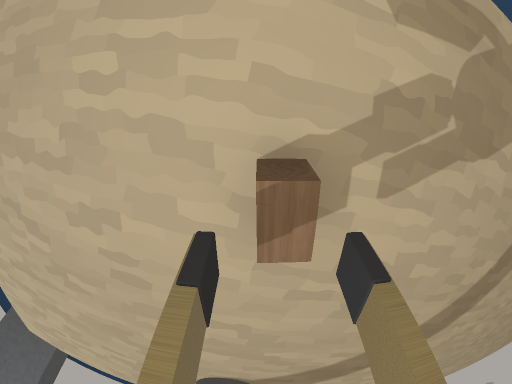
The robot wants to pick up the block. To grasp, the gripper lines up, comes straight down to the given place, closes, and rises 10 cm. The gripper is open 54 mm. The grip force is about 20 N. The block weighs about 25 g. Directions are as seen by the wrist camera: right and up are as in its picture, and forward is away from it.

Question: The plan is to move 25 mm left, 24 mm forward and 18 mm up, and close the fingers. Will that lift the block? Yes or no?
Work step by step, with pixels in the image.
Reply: Open fingertips: [179, 209] and [280, 211]
Their height above the table: 18 mm
Way in: a finger hits the block at [283, 249].
Answer: No

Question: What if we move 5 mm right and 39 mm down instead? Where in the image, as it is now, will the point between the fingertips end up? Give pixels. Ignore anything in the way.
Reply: [288, 332]

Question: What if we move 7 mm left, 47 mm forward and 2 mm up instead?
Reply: [260, 232]

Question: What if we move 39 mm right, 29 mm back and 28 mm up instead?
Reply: [404, 190]
